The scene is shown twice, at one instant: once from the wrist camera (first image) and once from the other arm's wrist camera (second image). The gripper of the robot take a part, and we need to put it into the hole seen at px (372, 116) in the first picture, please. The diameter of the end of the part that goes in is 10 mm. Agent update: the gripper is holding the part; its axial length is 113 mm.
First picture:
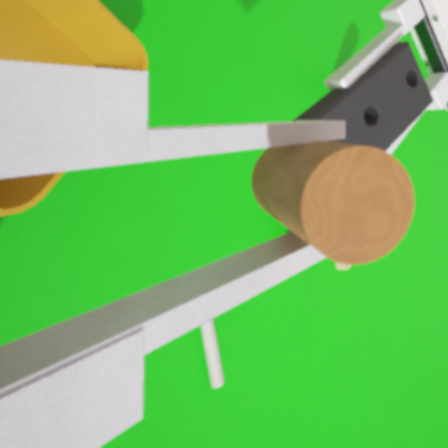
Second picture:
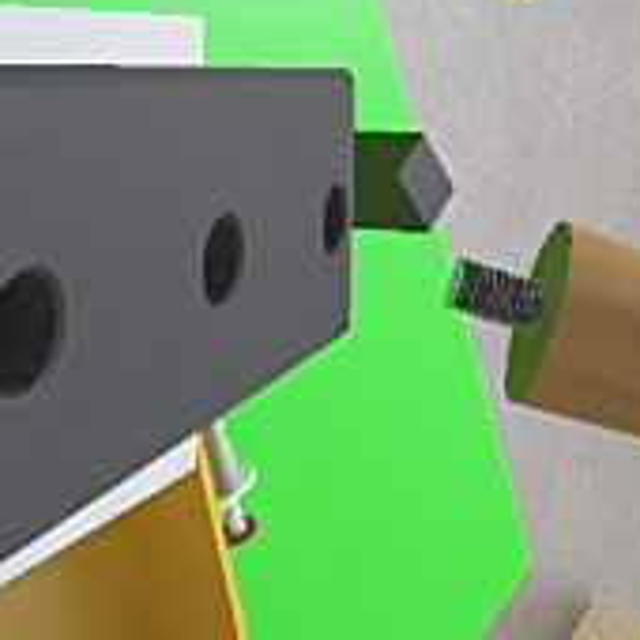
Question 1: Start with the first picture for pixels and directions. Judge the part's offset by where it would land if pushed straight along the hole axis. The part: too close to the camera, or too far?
Too close
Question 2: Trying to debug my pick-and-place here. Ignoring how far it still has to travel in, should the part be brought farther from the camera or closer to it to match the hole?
Farther
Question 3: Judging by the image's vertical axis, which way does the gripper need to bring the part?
Up
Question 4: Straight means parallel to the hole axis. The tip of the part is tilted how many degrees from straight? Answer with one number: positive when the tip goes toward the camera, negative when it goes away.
-26°
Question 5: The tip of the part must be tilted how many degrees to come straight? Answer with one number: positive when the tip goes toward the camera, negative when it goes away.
+26°
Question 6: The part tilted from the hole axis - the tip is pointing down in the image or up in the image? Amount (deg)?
2° down
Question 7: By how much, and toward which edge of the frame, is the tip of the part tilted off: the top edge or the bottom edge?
2° toward the bottom edge
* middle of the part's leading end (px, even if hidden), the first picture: (290,176)
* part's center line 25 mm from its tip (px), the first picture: (298,179)
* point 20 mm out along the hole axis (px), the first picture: (397,116)
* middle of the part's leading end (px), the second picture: (452,281)
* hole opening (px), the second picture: (224,261)
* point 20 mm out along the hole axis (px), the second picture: (378,271)
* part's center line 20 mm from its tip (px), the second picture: (559,316)
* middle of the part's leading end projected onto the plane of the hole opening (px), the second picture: (378,277)
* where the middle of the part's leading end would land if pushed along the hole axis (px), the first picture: (273,173)
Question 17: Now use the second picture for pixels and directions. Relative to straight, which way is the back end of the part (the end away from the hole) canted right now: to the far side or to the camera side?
Far side
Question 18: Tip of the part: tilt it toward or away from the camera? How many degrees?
Away, 22°
